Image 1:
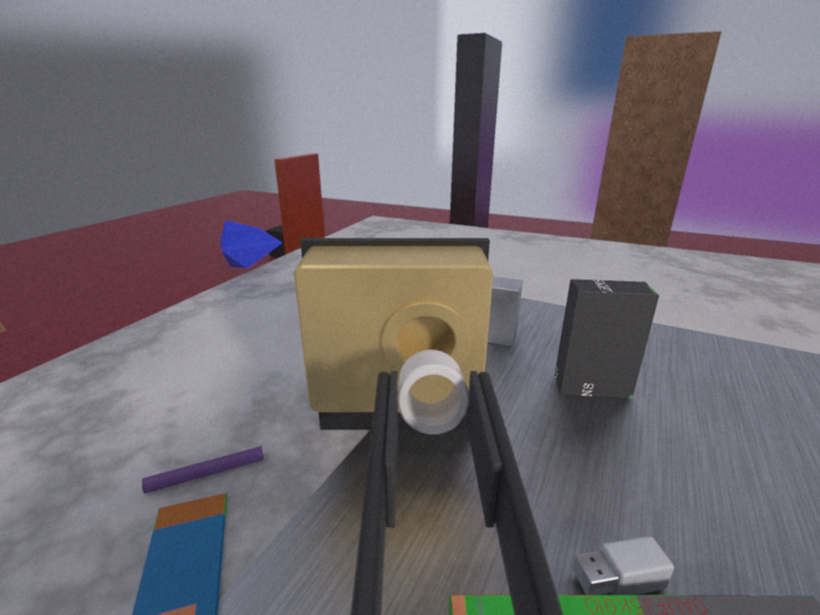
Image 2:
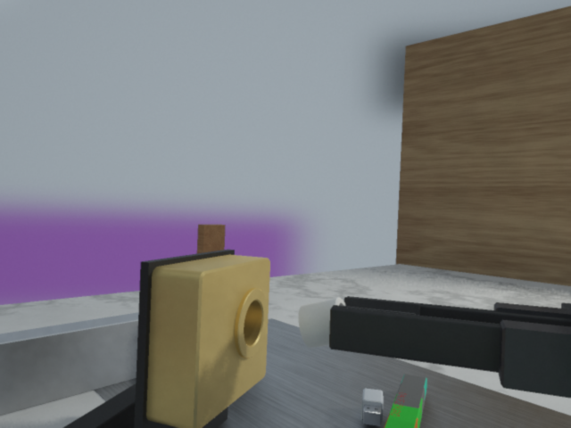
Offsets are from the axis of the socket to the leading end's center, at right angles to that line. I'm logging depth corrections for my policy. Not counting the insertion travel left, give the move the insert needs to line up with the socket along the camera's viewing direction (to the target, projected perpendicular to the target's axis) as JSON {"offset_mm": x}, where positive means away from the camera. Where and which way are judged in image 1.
{"offset_mm": 1.9}
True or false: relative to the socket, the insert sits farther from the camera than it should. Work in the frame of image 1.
False
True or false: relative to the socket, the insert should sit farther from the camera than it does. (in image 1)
True
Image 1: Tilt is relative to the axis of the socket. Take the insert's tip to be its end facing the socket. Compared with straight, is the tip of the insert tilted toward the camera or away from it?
The tip is tilted 18° away from the camera.
